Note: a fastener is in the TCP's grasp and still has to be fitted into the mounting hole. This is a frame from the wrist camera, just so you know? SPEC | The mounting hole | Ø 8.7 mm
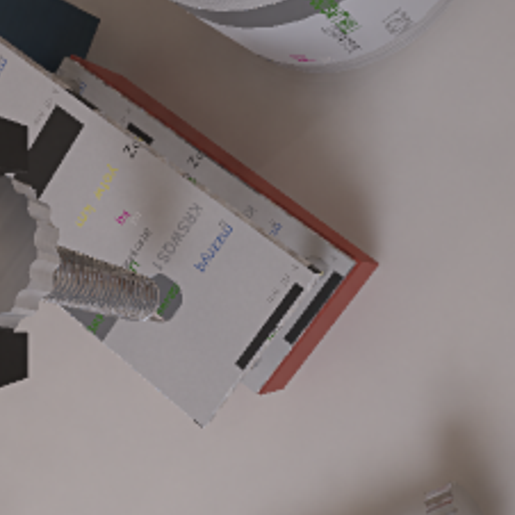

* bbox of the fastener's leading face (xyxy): [118, 275, 160, 321]
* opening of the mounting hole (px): (159, 298)
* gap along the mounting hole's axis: 9 mm
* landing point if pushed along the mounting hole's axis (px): (159, 293)
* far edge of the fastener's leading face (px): (118, 302)
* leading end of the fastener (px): (139, 298)
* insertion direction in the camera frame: [0.44, -0.04, 0.90]
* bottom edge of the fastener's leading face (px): (143, 320)
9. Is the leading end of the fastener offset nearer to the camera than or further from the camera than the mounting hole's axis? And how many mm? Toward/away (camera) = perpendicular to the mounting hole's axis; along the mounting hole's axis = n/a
0 mm
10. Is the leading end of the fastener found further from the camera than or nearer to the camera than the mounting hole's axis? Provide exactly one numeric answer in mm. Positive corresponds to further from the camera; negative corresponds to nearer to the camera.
0
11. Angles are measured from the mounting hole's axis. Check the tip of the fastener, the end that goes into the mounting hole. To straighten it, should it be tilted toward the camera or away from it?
Toward the camera
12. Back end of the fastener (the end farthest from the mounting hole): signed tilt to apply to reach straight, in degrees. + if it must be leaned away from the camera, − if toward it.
4°
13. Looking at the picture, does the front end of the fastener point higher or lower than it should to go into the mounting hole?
lower
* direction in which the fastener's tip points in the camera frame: [0.42, 0.15, 0.90]
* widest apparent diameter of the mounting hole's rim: 49 px
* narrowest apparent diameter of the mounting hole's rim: 45 px
